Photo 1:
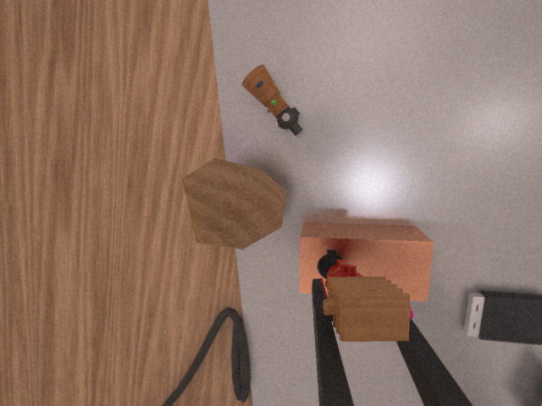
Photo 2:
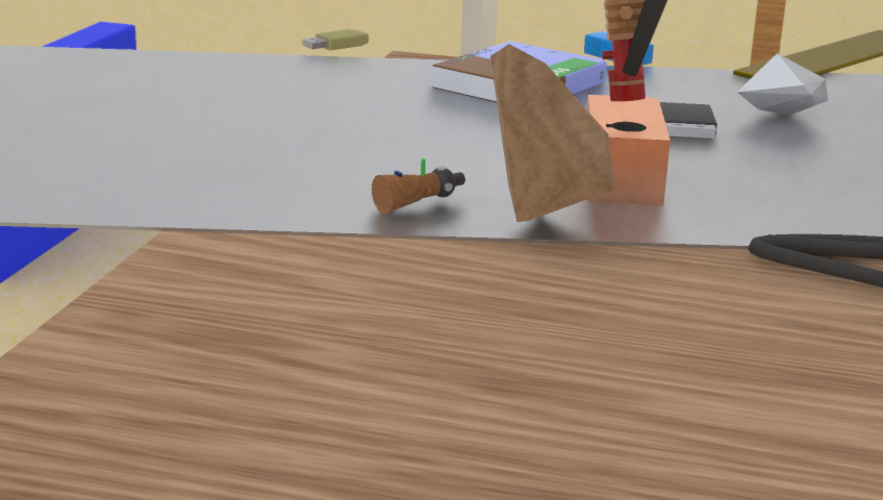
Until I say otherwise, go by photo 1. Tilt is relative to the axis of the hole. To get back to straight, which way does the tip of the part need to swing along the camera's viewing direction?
Toward the camera
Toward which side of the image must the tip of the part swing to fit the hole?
Right
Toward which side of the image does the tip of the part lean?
Left
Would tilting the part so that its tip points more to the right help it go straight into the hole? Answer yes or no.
yes
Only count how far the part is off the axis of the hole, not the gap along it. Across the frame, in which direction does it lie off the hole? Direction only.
right
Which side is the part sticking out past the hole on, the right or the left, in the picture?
right
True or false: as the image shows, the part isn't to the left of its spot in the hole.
True
